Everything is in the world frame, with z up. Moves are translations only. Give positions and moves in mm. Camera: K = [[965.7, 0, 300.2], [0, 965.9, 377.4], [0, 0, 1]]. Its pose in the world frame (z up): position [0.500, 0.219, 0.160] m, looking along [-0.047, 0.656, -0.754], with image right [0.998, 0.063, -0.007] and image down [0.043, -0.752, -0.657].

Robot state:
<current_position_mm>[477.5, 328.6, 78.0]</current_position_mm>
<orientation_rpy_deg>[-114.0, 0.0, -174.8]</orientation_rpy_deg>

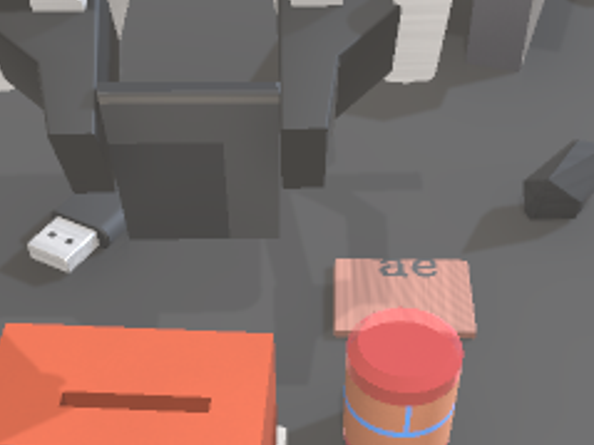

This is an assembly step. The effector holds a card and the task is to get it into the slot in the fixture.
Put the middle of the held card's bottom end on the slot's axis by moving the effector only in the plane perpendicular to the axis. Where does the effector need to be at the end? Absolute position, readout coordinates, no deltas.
[466.2, 311.3, 78.0]
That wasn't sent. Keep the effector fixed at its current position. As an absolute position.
[477.5, 328.6, 78.0]
